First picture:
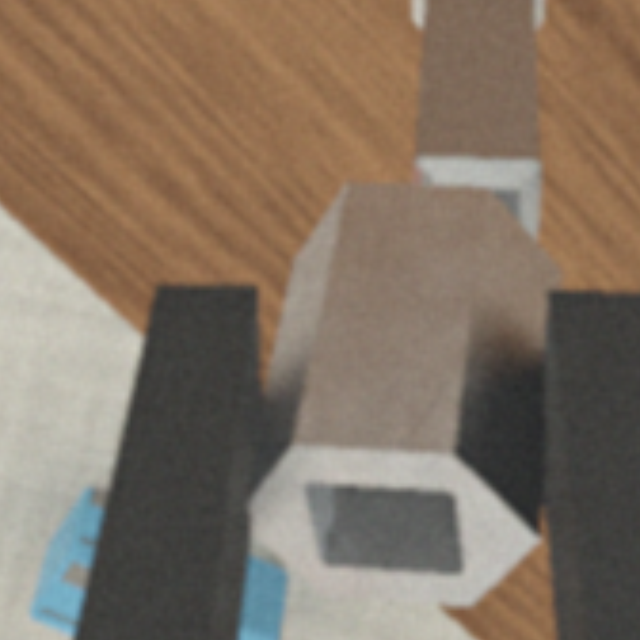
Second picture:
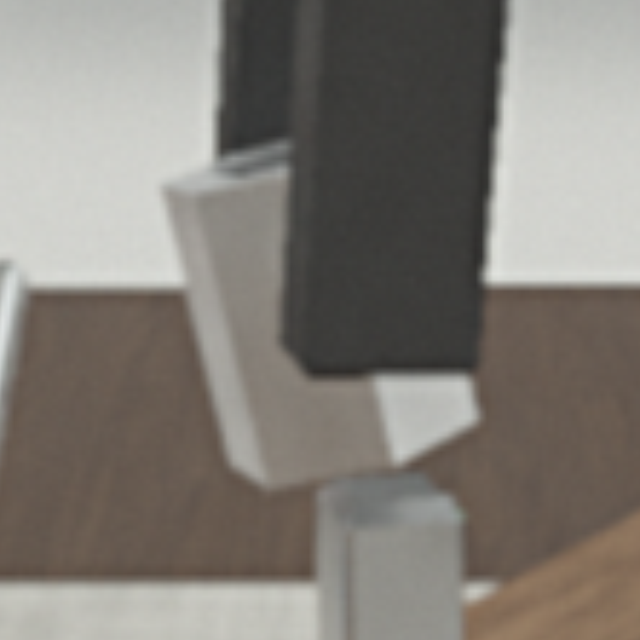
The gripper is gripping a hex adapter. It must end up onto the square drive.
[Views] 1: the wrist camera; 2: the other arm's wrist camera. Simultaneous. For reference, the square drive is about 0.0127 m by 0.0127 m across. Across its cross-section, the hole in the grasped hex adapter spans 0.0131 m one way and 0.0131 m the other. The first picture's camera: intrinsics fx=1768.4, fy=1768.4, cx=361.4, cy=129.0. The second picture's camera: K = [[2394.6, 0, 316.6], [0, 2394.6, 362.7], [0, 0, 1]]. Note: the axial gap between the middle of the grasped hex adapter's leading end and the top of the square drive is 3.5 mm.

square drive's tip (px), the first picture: x=475, y=223
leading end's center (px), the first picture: x=427, y=263
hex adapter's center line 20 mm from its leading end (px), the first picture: x=401, y=428
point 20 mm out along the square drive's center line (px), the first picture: x=473, y=351
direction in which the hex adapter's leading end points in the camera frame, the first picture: [0.14, -0.70, 0.70]
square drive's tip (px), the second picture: x=389, y=487
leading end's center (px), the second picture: x=353, y=444
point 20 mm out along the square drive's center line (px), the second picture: x=388, y=297
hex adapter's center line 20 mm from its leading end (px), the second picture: x=307, y=260
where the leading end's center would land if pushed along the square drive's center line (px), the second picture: x=353, y=477
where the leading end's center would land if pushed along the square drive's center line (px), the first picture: x=428, y=242
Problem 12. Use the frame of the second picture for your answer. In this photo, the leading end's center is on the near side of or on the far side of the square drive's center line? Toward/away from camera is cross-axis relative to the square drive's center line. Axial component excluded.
far side
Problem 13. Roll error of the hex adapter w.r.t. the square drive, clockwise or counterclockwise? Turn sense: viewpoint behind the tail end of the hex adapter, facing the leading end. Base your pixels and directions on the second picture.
counterclockwise
